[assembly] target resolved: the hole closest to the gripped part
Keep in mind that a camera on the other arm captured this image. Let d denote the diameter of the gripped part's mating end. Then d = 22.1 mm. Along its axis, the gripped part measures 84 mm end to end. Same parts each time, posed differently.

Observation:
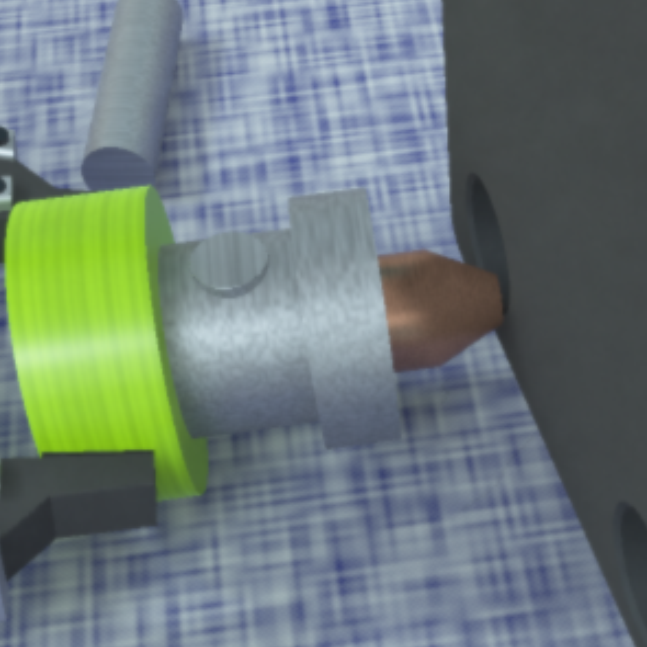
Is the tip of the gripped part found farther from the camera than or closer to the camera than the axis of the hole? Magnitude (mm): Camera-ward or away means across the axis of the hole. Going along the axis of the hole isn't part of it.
2.9 mm closer
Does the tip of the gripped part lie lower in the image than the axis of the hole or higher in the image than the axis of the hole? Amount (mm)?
10.4 mm lower
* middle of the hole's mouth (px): (487, 244)

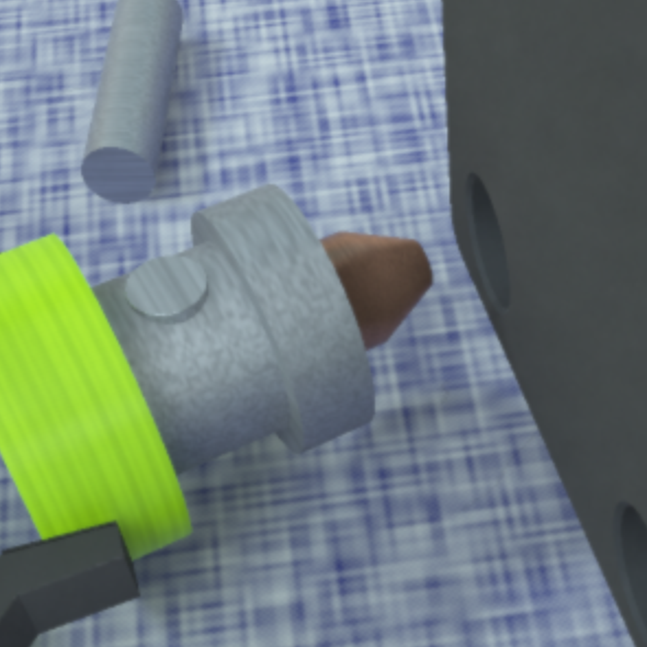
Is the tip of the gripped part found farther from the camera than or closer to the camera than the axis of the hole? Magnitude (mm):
0.3 mm farther
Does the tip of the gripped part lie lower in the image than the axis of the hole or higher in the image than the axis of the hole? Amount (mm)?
0.4 mm lower
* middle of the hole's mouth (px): (487, 244)

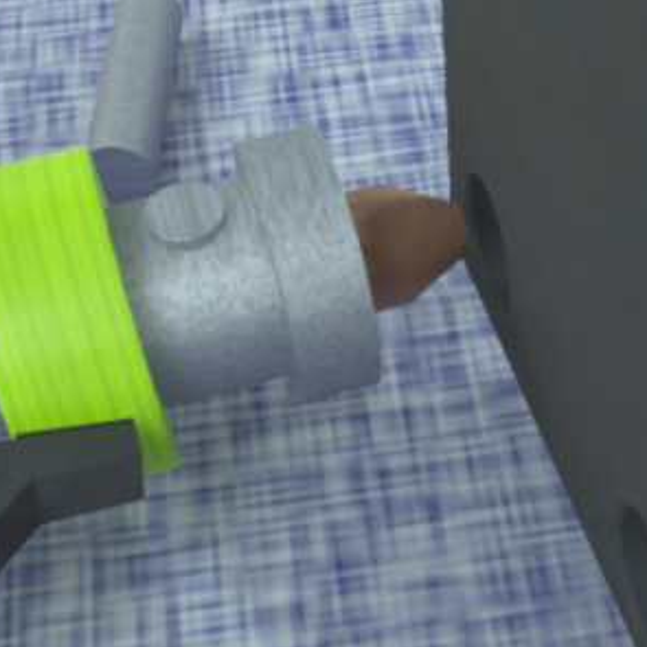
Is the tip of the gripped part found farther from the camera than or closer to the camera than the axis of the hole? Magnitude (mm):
8.3 mm closer
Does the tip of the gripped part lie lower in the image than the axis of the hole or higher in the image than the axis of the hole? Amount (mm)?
4.1 mm higher
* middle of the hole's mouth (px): (487, 244)

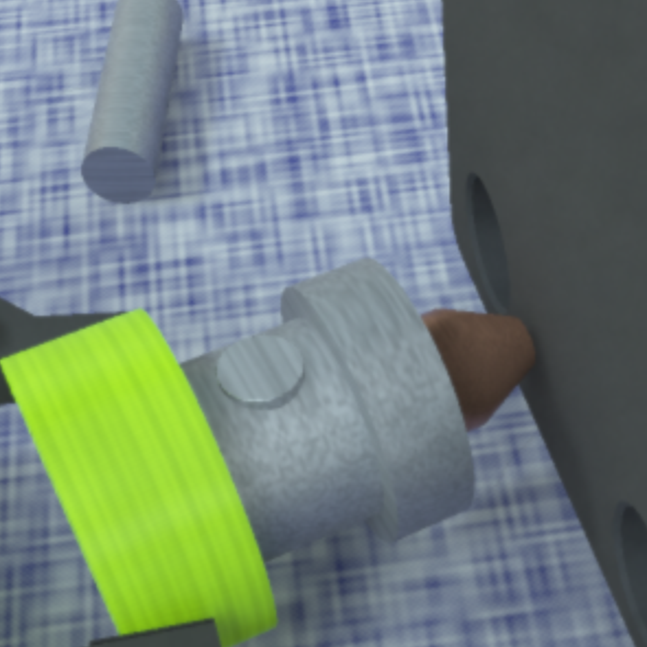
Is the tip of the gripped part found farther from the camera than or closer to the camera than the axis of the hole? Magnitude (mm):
19.8 mm closer
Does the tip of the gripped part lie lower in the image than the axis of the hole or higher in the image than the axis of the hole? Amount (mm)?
18.6 mm lower
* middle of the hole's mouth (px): (487, 244)

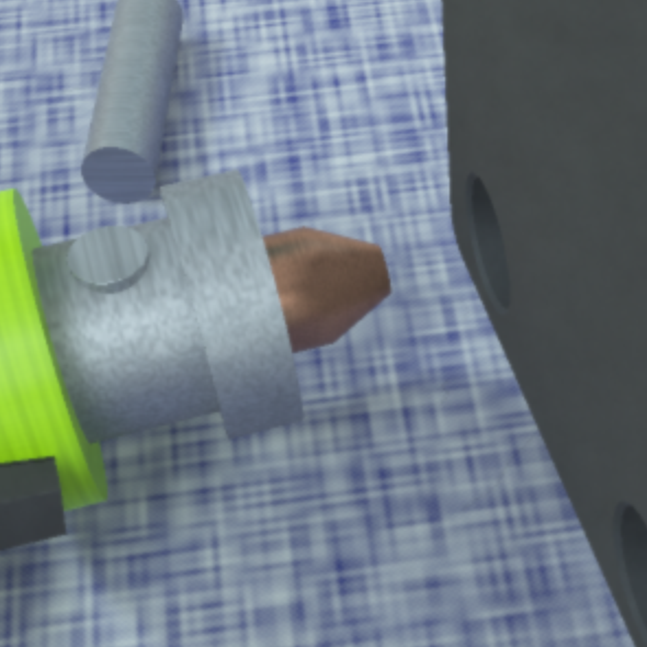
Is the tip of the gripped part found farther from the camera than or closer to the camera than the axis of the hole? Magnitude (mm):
0.0 mm
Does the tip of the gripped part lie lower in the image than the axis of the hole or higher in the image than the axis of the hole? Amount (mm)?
0.0 mm
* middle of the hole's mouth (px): (487, 244)

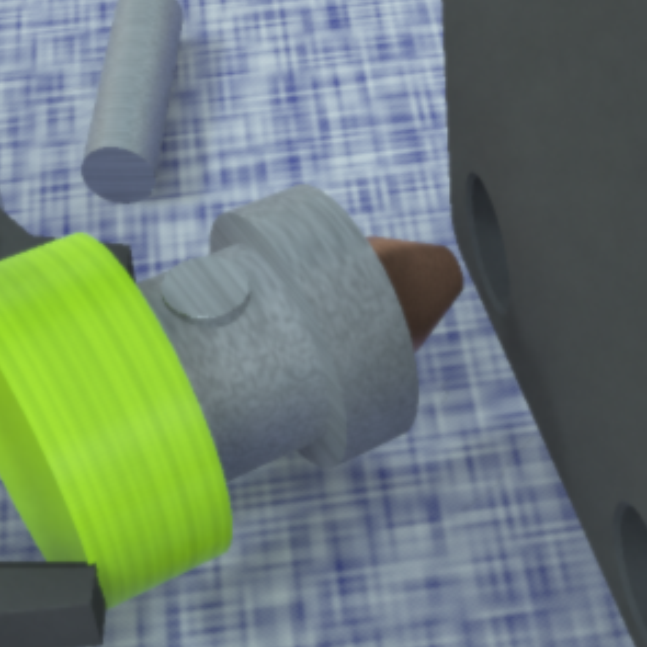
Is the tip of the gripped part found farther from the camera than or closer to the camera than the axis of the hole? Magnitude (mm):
10.1 mm closer
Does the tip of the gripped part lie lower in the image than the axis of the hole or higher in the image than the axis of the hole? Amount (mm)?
2.9 mm lower
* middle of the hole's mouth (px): (487, 244)

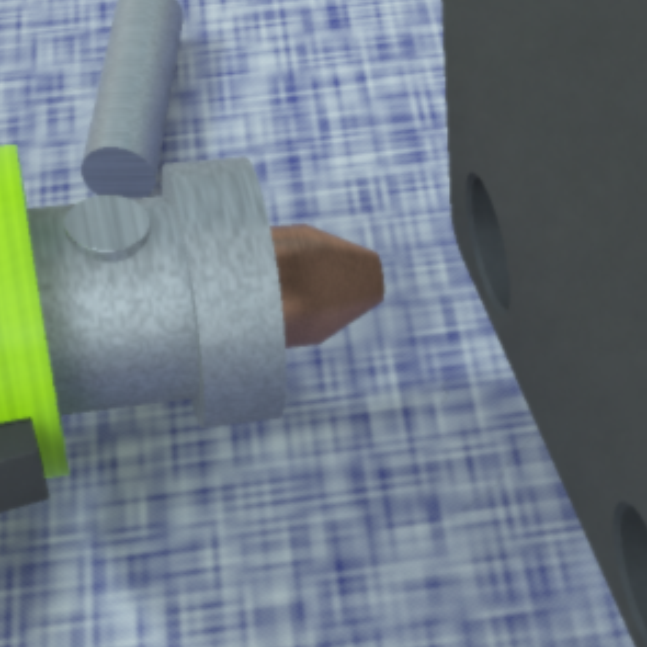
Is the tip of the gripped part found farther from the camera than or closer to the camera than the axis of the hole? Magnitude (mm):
1.8 mm closer
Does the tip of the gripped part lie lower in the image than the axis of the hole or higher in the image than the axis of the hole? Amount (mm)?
1.1 mm lower
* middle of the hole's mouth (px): (487, 244)

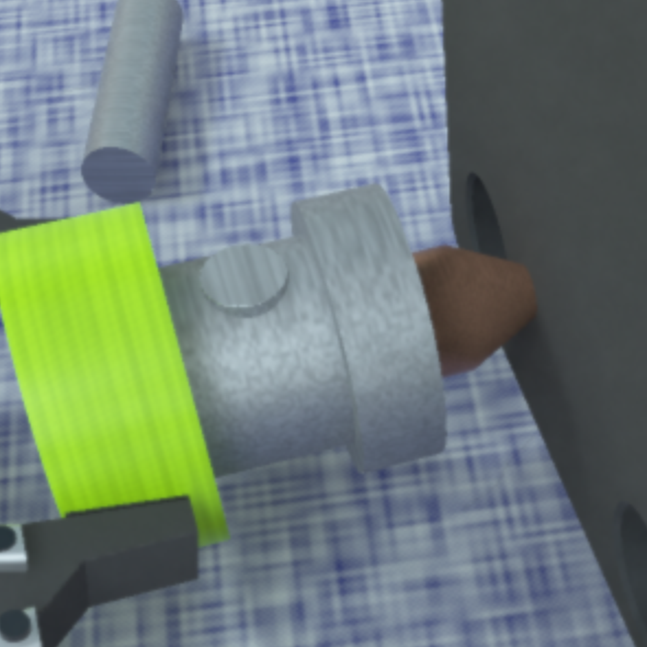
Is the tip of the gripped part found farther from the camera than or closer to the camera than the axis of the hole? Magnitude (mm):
24.2 mm closer
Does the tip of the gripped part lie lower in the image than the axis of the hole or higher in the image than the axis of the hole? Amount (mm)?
9.8 mm lower
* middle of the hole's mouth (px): (487, 244)
